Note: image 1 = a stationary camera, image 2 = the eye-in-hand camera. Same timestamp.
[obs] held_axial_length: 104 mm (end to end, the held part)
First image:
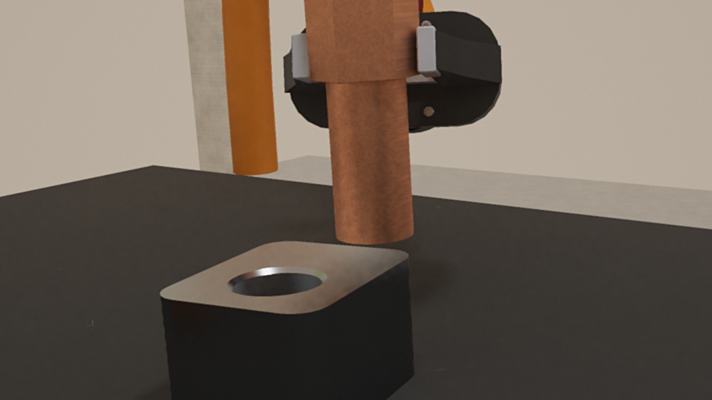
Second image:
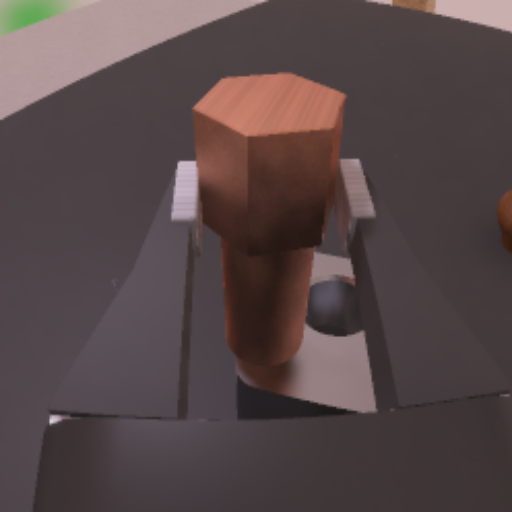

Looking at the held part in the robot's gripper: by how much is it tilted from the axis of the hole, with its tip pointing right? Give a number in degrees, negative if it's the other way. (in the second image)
0
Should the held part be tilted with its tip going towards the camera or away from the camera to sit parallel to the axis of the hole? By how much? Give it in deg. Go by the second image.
0°
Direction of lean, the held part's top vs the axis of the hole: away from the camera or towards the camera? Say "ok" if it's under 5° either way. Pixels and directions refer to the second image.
ok
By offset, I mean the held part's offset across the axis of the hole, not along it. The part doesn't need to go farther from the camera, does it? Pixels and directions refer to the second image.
Yes, it does.
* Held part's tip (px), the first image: [374, 234]
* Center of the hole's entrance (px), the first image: [276, 280]
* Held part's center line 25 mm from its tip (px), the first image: [371, 174]
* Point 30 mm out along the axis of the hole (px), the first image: [270, 206]
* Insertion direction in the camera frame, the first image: [0.06, 0.98, 0.21]
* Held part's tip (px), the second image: [264, 334]
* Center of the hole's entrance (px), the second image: [336, 303]
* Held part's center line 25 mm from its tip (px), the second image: [266, 294]
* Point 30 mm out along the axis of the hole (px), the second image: [344, 258]
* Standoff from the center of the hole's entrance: 11.7 mm
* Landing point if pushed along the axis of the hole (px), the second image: [263, 350]
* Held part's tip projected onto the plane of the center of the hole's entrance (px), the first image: [376, 261]
